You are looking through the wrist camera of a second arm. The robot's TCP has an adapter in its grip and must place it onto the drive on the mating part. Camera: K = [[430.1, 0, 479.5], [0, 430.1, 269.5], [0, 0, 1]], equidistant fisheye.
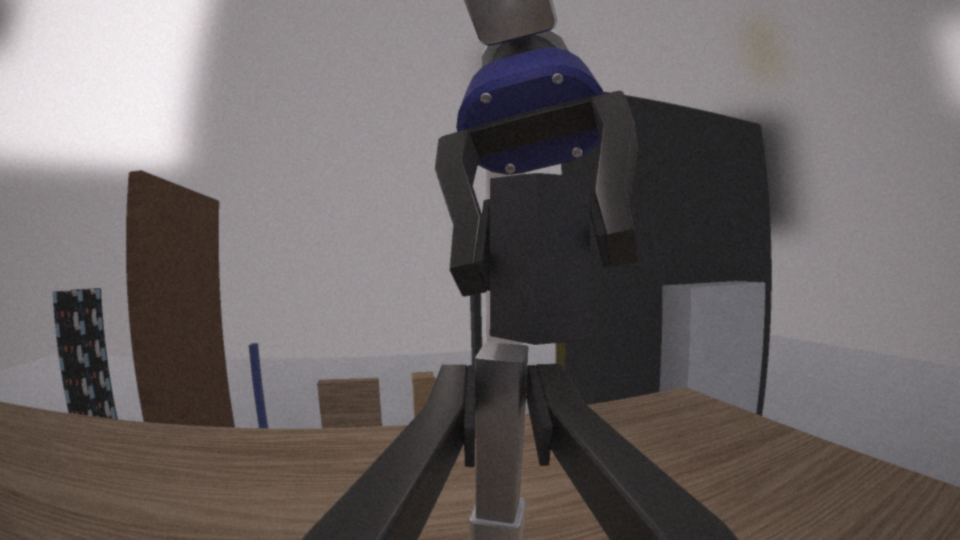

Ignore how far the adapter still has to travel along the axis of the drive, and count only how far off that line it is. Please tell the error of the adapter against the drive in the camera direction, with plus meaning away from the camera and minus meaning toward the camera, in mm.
+10 mm

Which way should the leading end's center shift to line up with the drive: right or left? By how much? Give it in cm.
1.1 cm left

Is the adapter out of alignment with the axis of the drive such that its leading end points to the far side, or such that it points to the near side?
Near side

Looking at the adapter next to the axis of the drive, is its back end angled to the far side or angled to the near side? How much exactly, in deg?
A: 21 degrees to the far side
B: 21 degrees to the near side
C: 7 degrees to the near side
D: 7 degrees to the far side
D

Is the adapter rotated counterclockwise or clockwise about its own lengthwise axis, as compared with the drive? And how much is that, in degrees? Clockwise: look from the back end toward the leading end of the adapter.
0 degrees

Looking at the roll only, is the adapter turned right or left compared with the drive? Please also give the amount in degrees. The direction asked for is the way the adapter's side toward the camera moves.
0 degrees

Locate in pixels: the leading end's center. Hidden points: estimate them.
[540, 332]

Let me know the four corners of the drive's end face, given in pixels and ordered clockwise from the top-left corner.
[485, 341], [528, 345], [522, 362], [474, 358]

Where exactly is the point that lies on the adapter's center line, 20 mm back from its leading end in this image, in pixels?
[541, 264]

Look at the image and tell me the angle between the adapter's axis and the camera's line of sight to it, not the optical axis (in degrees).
78

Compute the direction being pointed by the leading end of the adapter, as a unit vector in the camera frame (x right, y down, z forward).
[0.00, 1.00, 0.07]

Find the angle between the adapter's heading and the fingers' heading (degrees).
54

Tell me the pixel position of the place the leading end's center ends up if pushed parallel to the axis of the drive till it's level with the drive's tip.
[540, 340]
